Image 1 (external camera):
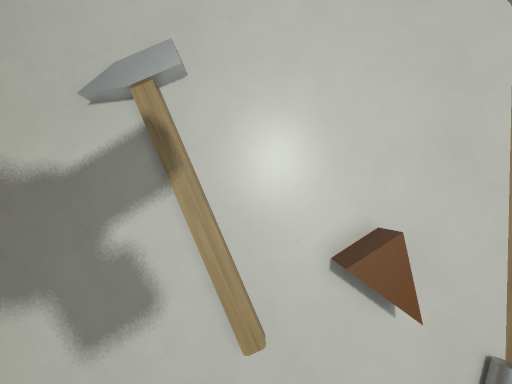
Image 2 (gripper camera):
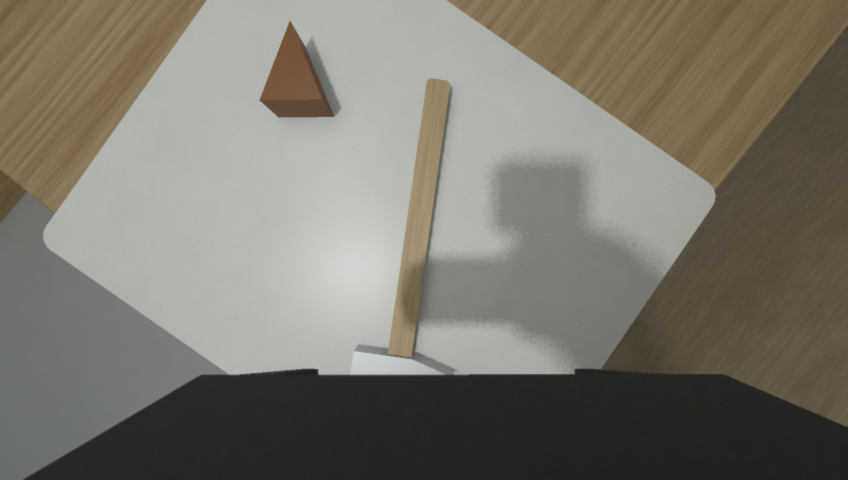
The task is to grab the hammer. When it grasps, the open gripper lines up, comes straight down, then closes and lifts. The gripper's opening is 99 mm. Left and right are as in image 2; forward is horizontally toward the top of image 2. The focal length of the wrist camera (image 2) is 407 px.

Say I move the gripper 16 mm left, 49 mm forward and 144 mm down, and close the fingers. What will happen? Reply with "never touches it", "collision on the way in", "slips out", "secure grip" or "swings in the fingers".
never touches it

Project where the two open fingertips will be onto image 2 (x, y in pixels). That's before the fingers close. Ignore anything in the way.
[345, 245] and [479, 245]
